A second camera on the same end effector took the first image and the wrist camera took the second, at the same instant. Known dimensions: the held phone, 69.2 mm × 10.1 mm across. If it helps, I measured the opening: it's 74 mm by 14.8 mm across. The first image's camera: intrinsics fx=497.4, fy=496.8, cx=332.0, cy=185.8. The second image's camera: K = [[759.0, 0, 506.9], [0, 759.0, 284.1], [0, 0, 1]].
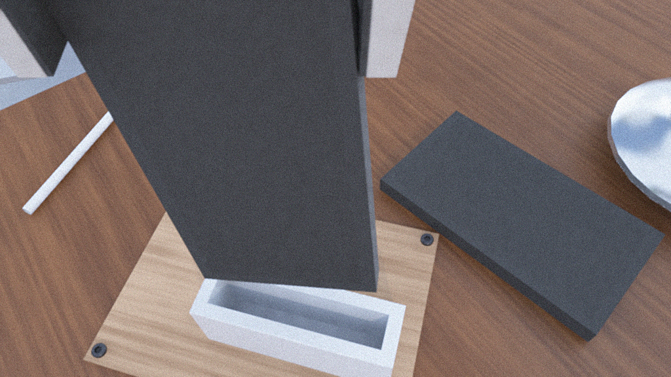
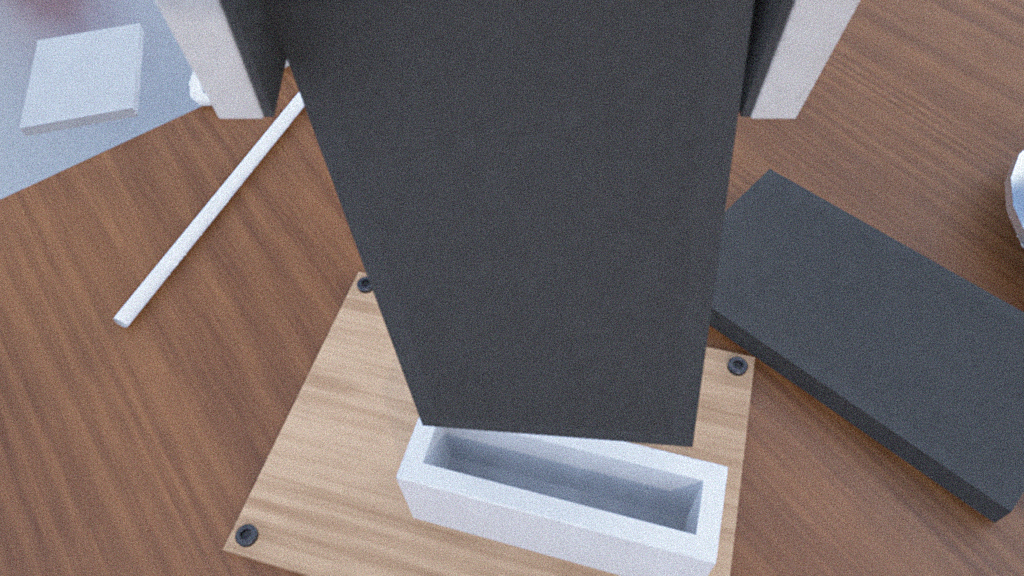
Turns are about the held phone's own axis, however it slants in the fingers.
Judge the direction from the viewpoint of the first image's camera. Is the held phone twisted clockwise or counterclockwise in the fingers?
Clockwise

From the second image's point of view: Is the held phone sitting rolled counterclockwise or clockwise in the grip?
Clockwise
